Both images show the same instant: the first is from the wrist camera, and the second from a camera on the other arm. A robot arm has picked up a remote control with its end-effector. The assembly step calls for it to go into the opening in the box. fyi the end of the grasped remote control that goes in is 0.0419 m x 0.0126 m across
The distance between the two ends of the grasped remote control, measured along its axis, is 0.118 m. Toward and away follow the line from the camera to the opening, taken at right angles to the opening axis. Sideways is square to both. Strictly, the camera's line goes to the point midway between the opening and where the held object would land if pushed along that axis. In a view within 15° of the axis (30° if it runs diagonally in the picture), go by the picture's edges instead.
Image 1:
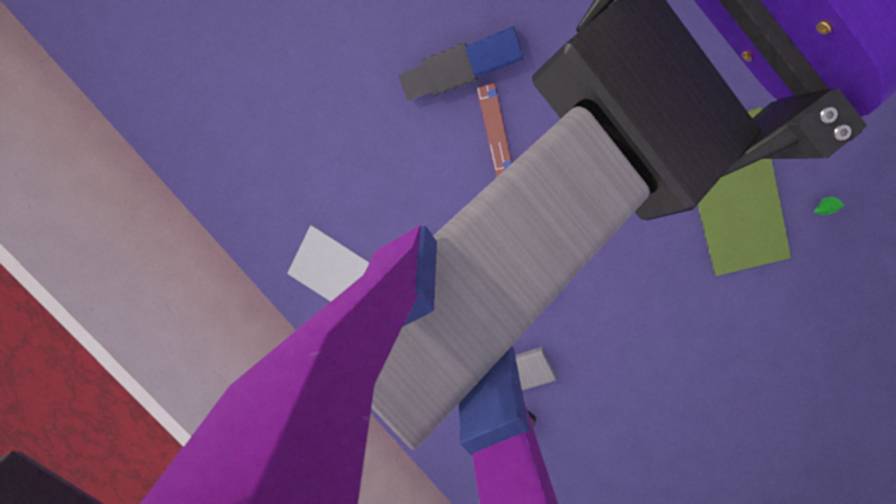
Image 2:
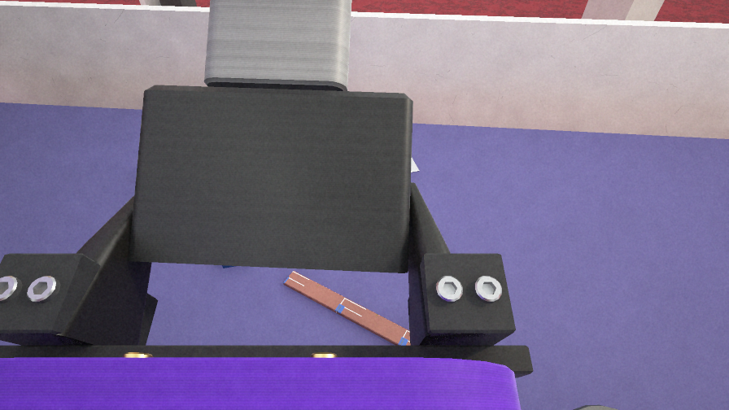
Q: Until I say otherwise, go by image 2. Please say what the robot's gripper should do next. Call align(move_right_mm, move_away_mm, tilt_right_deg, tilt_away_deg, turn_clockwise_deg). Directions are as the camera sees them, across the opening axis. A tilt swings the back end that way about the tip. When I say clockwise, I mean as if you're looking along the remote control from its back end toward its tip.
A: align(-0.2, -0.4, 0, 0, 0)

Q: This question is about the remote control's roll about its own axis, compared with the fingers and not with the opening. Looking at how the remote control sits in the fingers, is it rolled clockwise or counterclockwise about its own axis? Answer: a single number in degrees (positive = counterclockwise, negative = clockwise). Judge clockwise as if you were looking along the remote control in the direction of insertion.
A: 18
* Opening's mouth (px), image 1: x=615, y=148
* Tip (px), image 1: x=609, y=153
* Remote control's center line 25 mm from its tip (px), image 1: x=566, y=196
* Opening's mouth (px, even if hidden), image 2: x=275, y=100
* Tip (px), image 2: x=276, y=90
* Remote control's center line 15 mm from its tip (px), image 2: x=279, y=42
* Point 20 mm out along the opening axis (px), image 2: x=279, y=35
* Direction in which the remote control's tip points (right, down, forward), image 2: [-0.04, 1.00, -0.08]
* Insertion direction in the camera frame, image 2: [-0.04, 1.00, -0.08]
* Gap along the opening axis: 3 mm
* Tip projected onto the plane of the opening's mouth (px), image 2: x=276, y=101
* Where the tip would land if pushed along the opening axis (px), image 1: x=614, y=148
